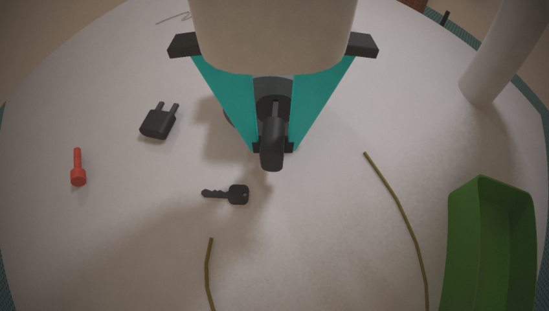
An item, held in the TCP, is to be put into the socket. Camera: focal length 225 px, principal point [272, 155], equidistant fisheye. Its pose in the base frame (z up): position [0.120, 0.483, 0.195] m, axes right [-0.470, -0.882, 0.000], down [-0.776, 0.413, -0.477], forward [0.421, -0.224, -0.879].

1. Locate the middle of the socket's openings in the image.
[275, 110]
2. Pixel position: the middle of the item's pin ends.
[275, 111]
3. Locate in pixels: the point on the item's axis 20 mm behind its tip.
[274, 132]
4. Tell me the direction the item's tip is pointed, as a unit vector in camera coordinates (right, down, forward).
[0.07, -0.91, 0.42]
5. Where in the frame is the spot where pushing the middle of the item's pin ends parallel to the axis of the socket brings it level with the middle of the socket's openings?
[275, 106]
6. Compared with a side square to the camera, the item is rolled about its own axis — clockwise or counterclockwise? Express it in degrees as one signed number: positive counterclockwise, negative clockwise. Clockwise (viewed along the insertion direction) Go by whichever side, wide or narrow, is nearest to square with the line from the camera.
+2
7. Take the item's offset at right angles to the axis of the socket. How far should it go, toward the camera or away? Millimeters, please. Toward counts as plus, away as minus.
-6 mm
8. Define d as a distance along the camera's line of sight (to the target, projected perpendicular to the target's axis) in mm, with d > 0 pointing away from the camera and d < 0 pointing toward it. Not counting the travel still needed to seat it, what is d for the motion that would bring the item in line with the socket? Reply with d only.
6
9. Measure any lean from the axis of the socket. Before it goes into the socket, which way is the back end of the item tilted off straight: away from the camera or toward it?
The back end is tilted 4° away from the camera.
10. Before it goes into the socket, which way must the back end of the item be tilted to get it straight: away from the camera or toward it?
The back end must be tilted 4° toward the camera.
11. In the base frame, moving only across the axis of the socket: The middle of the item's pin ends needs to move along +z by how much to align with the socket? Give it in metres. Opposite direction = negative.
-0.006
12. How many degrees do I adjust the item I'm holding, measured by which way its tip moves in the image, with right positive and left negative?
-4°
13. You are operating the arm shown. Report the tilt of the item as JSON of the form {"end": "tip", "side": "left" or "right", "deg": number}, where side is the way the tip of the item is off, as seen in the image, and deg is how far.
{"end": "tip", "side": "right", "deg": 4}
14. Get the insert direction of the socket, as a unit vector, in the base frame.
[0.88, -0.47, 0.00]
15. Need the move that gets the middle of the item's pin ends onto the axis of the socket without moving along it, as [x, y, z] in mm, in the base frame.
[0.2, 0.3, -6.0]
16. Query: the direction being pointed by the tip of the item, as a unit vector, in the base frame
[0.84, -0.53, 0.07]
